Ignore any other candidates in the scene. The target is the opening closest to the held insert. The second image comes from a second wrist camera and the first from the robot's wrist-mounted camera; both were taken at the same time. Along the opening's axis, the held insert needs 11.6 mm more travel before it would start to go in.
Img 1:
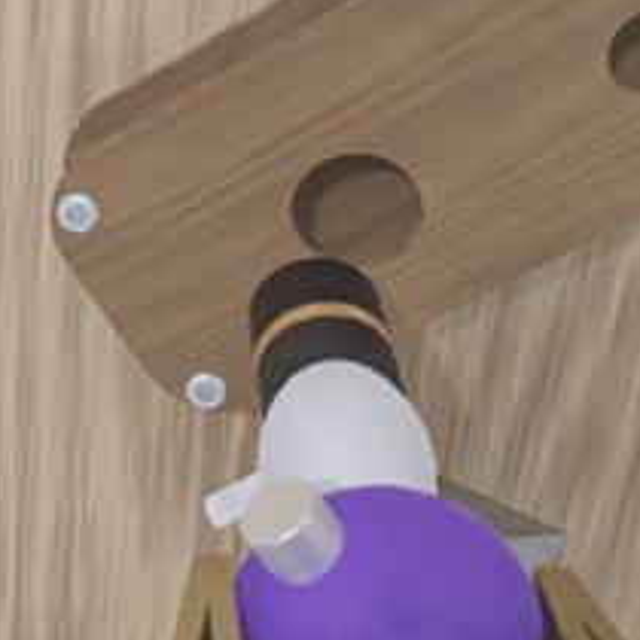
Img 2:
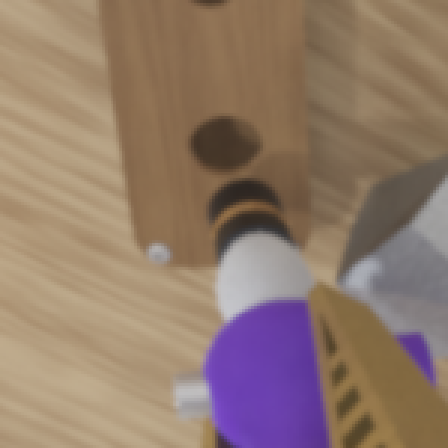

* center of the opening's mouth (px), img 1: (356, 212)
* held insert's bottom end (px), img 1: (313, 309)
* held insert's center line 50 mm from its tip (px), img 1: (379, 630)
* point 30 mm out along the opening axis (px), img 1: (366, 342)
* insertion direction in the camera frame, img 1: [0.13, -0.42, 0.90]
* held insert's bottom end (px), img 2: (243, 207)
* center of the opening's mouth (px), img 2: (225, 146)
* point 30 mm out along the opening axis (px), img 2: (225, 233)
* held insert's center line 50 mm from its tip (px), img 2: (289, 378)
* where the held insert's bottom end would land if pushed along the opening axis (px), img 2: (242, 175)
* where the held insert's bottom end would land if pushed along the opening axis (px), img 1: (312, 261)
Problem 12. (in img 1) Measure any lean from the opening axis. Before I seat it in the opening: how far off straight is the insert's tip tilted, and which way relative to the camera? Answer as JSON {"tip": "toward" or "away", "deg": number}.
{"tip": "toward", "deg": 6}
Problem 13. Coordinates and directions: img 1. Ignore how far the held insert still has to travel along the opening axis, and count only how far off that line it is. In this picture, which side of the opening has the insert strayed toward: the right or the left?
It has strayed toward the left.
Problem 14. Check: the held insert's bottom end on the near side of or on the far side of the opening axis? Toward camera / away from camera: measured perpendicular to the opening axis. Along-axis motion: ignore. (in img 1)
far side
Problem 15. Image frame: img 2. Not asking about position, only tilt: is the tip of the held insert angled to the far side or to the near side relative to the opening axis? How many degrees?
far side, 3 degrees
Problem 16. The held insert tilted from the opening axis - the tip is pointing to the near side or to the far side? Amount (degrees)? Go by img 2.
far side, 3 degrees
